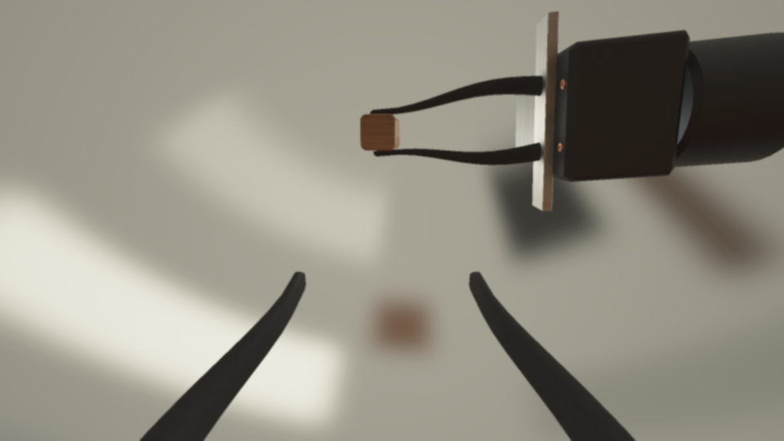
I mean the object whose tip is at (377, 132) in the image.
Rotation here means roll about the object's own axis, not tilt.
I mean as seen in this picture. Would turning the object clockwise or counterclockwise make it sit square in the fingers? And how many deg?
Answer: 5° counterclockwise

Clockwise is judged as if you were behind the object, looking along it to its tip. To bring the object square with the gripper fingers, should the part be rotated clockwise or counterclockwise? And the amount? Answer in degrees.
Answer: 5° clockwise

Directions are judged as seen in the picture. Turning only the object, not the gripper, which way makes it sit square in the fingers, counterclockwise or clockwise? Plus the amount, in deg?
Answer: 5° counterclockwise
